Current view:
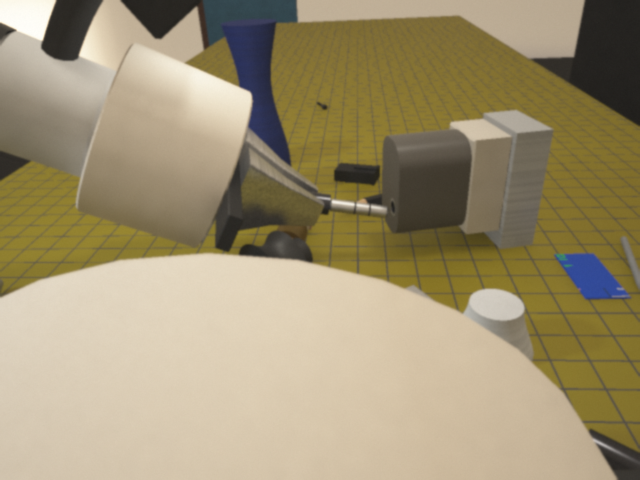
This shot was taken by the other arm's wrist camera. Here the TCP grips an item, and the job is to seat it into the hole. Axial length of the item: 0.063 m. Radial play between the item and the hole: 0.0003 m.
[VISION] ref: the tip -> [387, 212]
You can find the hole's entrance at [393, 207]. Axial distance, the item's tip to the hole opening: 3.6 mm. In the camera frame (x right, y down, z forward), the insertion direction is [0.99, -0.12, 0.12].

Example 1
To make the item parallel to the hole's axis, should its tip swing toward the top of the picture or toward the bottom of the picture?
up

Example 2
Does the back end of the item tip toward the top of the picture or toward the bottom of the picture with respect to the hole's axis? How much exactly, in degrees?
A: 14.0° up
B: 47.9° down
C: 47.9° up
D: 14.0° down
A

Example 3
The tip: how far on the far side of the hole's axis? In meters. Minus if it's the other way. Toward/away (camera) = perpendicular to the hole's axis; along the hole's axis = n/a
-0.0013

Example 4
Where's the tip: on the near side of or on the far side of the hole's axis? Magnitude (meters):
near side, 0.0013 m

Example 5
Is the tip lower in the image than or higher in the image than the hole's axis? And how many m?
lower, 0.0023 m

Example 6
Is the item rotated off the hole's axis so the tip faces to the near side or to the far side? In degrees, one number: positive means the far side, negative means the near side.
-5.3

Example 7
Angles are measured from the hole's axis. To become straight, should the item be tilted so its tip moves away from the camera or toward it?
It should be tilted so its tip moves away from the camera.
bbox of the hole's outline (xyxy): [391, 200, 395, 213]
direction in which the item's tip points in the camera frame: [0.99, 0.13, 0.04]
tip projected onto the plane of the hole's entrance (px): [394, 211]
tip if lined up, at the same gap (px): [386, 208]
